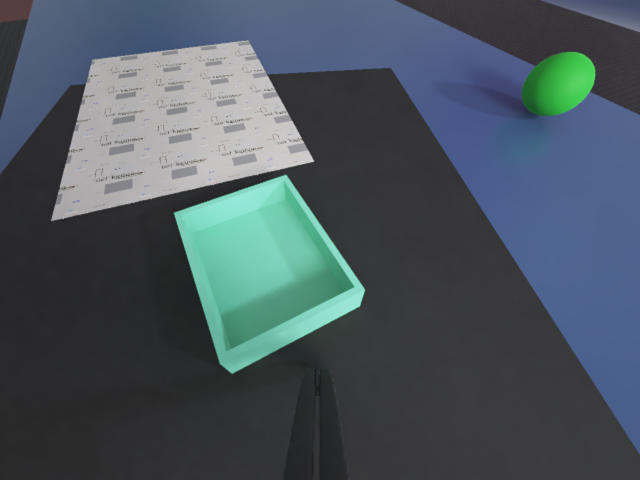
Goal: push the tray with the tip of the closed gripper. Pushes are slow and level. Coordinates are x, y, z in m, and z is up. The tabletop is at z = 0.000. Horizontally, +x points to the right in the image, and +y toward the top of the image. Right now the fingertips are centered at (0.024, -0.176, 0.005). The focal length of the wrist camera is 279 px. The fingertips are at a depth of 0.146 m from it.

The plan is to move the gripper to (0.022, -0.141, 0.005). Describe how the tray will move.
It slides, and turns counterclockwise by about 5° (seen from above).

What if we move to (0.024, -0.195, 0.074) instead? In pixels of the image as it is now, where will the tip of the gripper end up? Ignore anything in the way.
(318, 393)

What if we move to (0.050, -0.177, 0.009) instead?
(368, 371)

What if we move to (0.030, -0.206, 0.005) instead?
(331, 443)

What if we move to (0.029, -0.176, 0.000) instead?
(328, 374)

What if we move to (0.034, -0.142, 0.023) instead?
(336, 297)
